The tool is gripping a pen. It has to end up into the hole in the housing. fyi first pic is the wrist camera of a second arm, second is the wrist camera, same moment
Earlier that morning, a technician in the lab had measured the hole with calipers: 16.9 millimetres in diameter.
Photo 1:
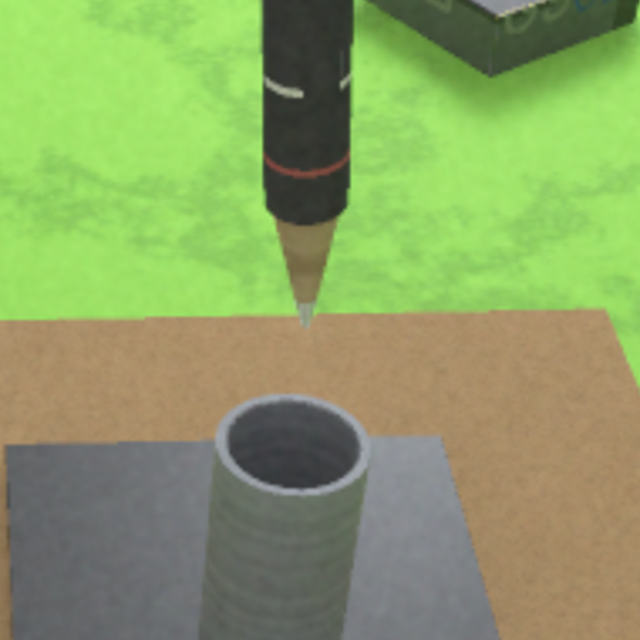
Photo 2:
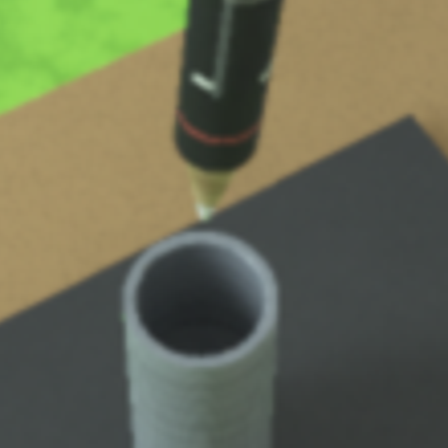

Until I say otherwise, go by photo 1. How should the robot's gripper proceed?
Swing the pen's tail end 5 degrees right and 3 degrees away from the camera, pivoting on its leading end. Then push it straight in.
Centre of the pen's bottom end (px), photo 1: (305, 325)
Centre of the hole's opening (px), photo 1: (293, 443)
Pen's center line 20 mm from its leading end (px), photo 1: (306, 192)
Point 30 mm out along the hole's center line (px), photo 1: (315, 253)
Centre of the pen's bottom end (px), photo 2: (204, 216)
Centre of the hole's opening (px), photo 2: (200, 297)
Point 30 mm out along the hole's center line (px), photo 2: (199, 168)
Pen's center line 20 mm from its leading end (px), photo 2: (216, 131)
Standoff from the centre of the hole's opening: 20 mm
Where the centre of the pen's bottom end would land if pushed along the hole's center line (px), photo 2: (205, 297)
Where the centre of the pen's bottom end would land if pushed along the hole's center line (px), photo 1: (291, 446)
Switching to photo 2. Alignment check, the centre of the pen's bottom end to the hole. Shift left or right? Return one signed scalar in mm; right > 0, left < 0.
-1
